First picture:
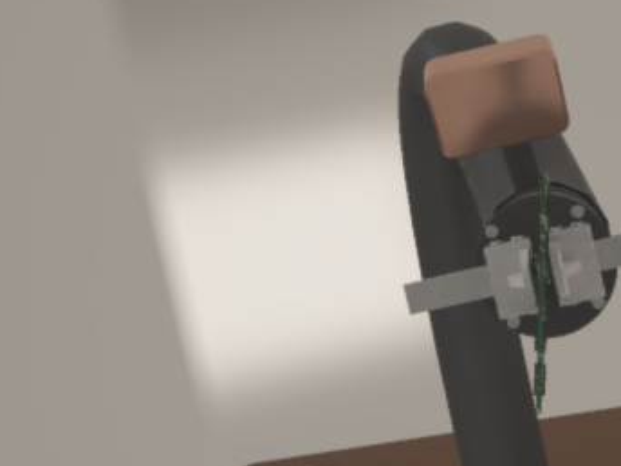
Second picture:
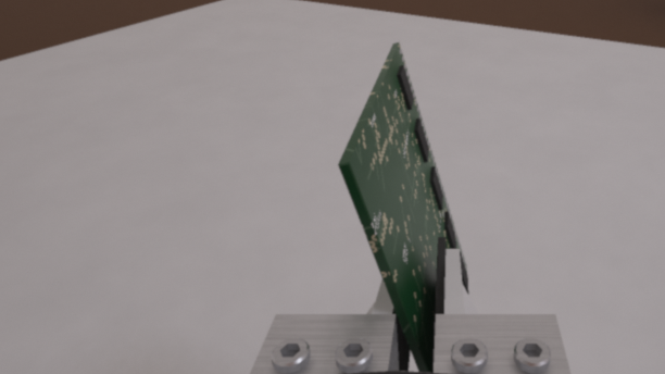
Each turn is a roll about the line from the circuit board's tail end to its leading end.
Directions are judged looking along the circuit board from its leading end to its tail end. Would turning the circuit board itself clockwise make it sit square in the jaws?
no
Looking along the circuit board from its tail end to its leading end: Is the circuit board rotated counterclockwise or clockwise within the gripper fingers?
counterclockwise
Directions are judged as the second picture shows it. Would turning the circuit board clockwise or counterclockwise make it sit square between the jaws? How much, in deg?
clockwise, 14.5°
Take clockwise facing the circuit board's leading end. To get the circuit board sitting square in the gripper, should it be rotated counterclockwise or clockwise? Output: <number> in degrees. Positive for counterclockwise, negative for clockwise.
14.5
